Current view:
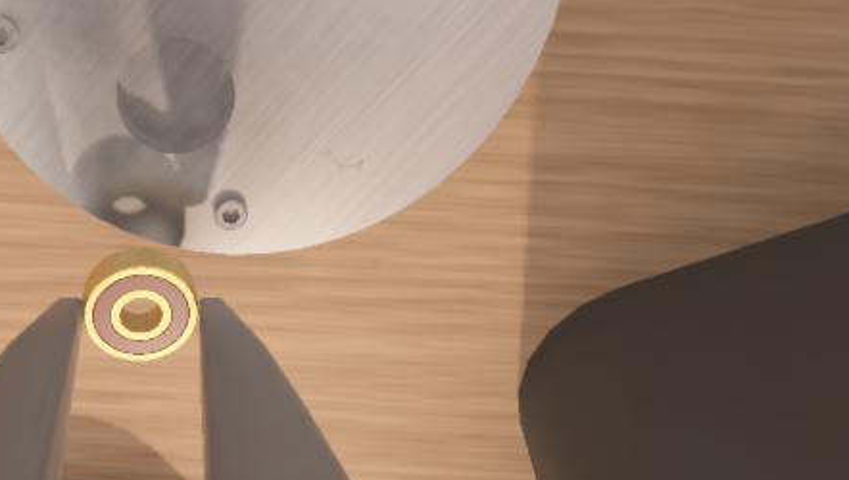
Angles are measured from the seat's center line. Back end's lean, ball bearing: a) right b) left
a
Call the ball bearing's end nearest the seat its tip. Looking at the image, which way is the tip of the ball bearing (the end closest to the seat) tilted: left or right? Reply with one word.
left
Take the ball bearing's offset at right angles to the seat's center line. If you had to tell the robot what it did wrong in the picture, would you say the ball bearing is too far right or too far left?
I'd say it's too far left.
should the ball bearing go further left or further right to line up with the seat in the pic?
further right
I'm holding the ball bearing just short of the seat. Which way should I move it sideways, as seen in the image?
Right.
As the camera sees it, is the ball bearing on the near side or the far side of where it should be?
the far side
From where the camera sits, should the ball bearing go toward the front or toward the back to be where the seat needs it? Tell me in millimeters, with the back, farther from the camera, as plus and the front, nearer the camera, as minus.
-29.7 mm
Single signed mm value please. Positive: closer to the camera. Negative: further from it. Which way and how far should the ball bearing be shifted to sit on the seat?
29.7
